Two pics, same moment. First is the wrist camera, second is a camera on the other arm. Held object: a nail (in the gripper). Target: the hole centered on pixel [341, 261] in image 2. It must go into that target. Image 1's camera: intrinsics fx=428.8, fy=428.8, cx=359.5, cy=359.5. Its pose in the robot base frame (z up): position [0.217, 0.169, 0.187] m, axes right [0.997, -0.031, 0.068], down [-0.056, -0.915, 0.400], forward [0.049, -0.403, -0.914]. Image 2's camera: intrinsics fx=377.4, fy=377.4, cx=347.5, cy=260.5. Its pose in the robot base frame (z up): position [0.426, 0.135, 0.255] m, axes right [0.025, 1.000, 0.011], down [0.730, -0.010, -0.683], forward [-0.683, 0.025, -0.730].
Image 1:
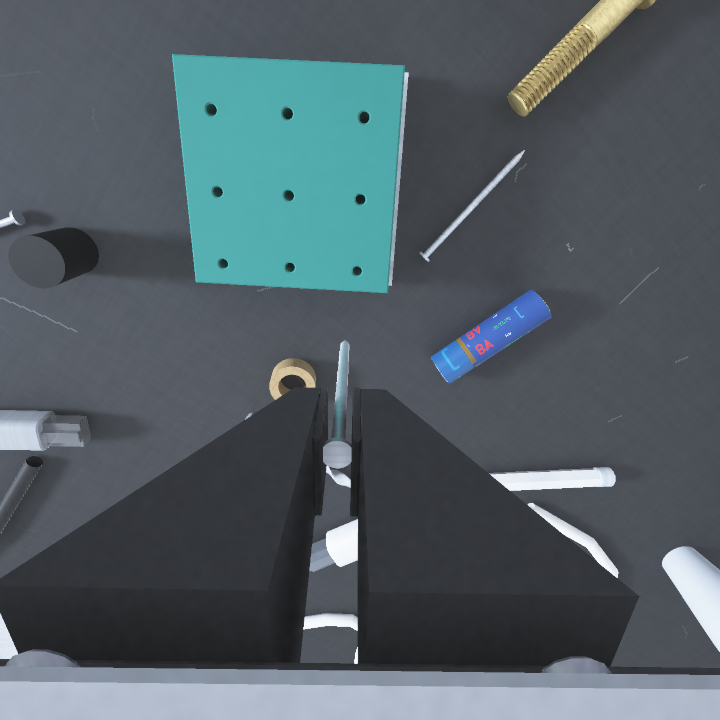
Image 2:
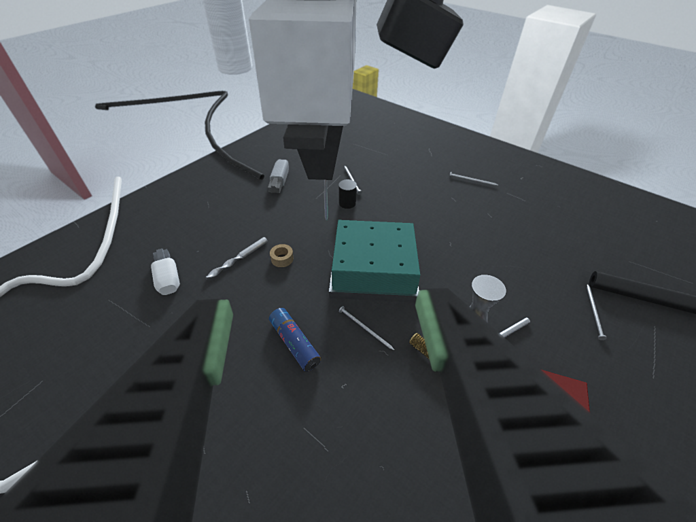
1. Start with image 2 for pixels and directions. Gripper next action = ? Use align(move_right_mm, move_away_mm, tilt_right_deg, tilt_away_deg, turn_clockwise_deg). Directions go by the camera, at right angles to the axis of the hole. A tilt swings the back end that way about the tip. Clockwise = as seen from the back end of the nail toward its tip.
align(11.3, -2.2, 0, 3, 0)
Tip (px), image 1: (345, 340)
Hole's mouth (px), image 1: (357, 271)
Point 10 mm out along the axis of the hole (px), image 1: (355, 277)
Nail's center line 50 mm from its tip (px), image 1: (337, 446)
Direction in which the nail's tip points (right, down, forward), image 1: [-0.01, -0.40, 0.92]
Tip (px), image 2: (326, 220)
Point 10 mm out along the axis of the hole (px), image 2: (342, 251)
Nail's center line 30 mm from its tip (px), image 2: (325, 184)
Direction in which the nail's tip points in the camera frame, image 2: [-0.02, 0.73, 0.69]
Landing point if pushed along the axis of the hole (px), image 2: (327, 259)
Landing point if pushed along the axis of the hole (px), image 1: (352, 303)
